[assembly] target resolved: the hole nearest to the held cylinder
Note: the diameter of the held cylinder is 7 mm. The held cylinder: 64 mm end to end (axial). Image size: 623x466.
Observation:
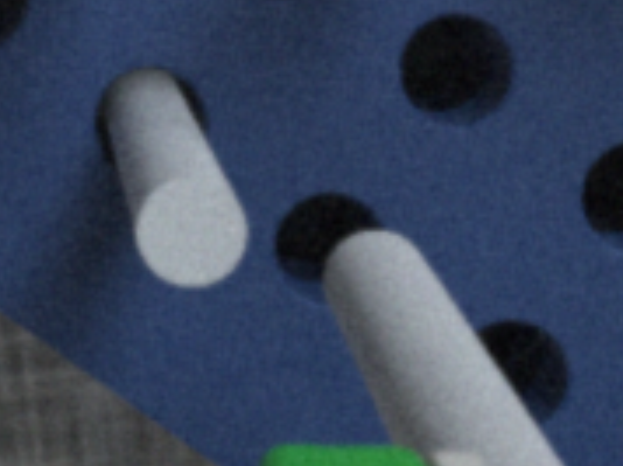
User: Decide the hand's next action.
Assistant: Swing the held cylinder's tail end 3° up in the image, pivoting on its leading end. Move the held cylinder 2 mm right and 6 mm down in the image. Then guide it straight in.
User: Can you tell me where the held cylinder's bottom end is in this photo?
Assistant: [376, 282]
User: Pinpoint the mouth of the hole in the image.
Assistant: [330, 250]
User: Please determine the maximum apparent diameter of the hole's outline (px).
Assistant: 112 px
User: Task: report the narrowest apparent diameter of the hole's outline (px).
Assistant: 109 px
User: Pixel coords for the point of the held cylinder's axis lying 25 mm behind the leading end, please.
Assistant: [459, 430]
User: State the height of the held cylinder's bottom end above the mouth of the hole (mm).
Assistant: 32 mm
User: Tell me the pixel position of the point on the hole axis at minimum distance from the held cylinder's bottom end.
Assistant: [411, 371]
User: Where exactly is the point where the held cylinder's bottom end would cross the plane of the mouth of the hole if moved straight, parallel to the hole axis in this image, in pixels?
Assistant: [302, 180]
